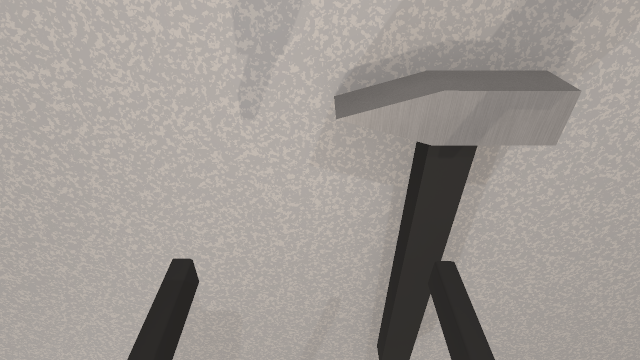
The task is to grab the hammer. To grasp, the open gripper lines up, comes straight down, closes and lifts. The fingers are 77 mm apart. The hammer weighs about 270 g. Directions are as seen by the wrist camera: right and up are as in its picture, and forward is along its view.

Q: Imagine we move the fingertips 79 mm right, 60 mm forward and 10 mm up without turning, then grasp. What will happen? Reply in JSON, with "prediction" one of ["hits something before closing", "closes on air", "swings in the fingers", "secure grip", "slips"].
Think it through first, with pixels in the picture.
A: Open fingertips: [397, 218] and [548, 220]
Their height above the table: 7 mm
Way in: clear.
The fingers overlap it by 9 mm from their tips.
Width at the pads: 23 mm
Once gripped, the pads press on it about 10° from head-on.
Weight: about 270 g
Center of mass: [455, 137], 48 mm horizontally from the middle of where it's gripped
That's more twist than the pads can resist.
Answer: {"prediction": "swings in the fingers"}
